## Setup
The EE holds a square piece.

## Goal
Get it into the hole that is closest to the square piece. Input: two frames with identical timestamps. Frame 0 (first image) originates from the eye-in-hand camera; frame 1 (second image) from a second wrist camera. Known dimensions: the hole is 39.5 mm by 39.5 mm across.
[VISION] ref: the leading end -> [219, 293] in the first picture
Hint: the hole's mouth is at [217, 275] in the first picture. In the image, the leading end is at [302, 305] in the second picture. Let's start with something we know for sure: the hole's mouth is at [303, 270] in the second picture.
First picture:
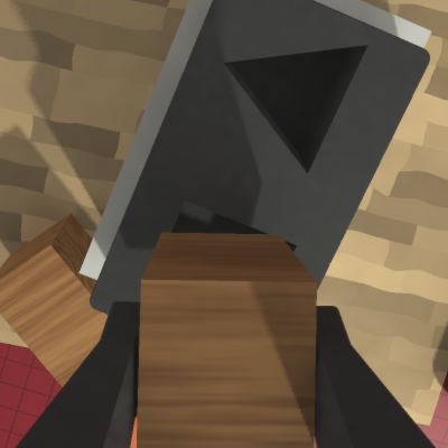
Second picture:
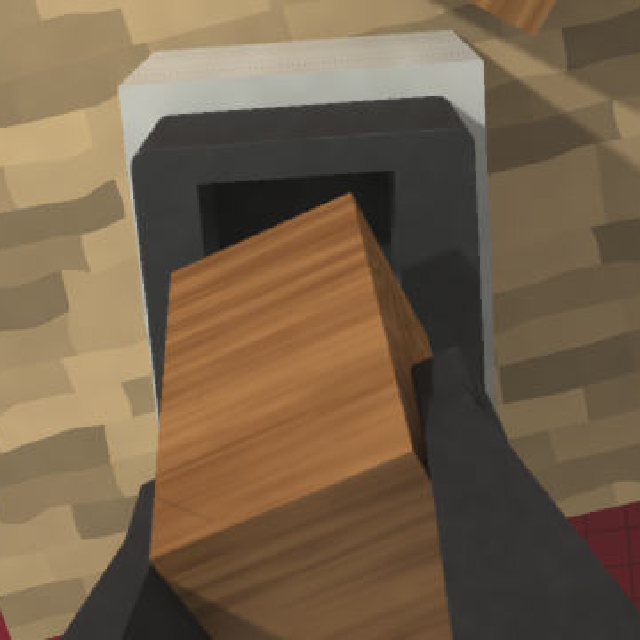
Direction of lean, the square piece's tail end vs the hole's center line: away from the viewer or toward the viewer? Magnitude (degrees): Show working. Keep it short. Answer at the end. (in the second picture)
If it were straight, the square piece would be seen about 23° from end-on
It's seen about 37° from end-on
Its tail end leans 37 - 23 = 14° away from the viewer, so its leading end points toward the viewer
Answer: 14 deg away

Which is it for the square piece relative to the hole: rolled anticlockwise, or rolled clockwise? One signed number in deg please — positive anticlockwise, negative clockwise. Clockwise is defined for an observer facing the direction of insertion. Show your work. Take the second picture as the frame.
Across its leading end, its midline runs from [216, 343] to [390, 267]
Matched to the hole, that would run from [206, 315] to [398, 295]
So it's rolled about 21° anticlockwise
Answer: 21

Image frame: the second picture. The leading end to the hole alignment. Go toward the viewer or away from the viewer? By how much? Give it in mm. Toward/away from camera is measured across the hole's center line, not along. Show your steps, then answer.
The second picture: leading end at [302, 305], hole at [303, 270]
The first picture: leading end at [219, 293], hole at [217, 275]
Let g be the gap along the axis, d the offset away from the second picture's camera, and s the offset to the right in the second picture
s ≈ 0.1 mm
In the second picture it looks 6.5 mm out along the axis: 0.36 g + 0.93 d = 6.5
In the first picture it looks 5.4 mm out along the axis: 0.44 g - 0.79 d - 0.42 s = 5.4
Solving: g = 14.7 mm, d = 1.3 mm
Answer: 1.3 mm toward

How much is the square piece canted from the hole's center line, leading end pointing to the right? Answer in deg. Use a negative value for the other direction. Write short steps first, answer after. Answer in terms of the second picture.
Leading end at [302, 305]
50 mm back along its center line: [329, 513]
If it were straight, that would be at [298, 448]
The difference has a component of 32.5 px to the right
At about 7.01 px/mm, that's 32.5 / 7.01 = 4.6 mm
Its tail end leans asin(4.6 / 50) = 5° that way, so its leading end points to the left
Answer: -5

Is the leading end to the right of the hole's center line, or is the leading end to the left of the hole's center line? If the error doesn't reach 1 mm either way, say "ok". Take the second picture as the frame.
ok

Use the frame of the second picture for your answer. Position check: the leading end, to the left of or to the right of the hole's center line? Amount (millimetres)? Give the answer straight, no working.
0.1 mm right
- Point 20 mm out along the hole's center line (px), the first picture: [217, 305]
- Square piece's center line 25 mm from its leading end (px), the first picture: [221, 316]
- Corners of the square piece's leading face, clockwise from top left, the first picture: [161, 232], [279, 234], [277, 354], [158, 353]
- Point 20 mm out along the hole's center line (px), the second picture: [302, 310]
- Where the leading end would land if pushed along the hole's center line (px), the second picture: [303, 276]
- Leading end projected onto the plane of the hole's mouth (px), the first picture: [219, 271]

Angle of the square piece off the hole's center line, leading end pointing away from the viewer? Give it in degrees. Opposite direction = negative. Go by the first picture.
14

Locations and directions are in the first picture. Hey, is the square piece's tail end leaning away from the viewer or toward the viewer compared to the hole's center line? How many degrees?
14 deg toward
